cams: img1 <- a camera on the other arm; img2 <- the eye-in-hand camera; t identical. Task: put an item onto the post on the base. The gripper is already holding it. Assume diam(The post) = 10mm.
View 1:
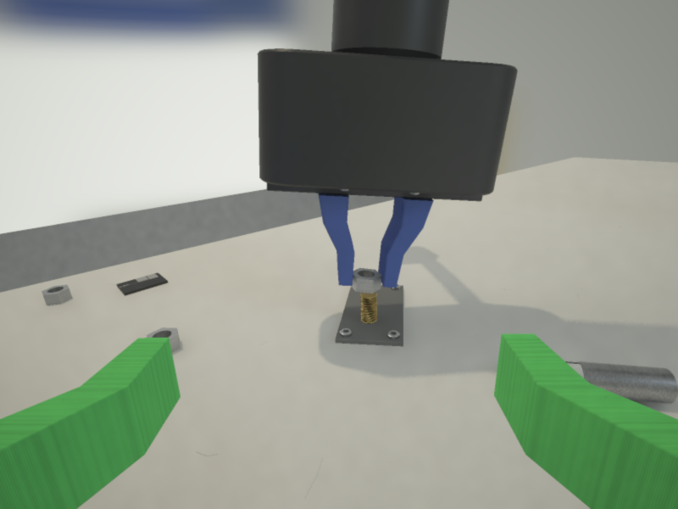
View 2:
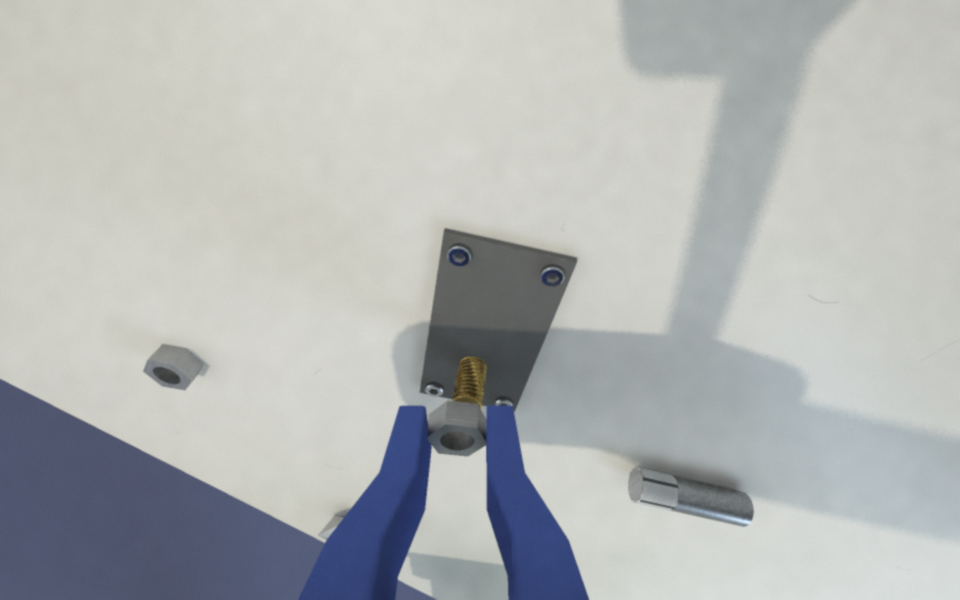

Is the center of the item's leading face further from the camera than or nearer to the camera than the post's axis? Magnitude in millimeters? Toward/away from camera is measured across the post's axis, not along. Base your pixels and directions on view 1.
0 mm
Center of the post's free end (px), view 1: (368, 293)
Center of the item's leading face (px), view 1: (365, 287)
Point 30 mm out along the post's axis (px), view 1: (367, 245)
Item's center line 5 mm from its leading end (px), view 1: (365, 279)
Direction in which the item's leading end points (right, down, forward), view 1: [-0.06, 0.93, 0.35]
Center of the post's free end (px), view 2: (466, 406)
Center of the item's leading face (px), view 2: (458, 416)
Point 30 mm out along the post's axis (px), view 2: (451, 499)
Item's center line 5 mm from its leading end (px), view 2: (457, 430)
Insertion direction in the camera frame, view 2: [0.10, -0.64, 0.76]
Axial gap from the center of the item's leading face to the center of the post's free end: 4 mm
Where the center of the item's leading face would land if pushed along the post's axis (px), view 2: (460, 405)
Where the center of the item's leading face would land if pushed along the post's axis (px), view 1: (365, 293)
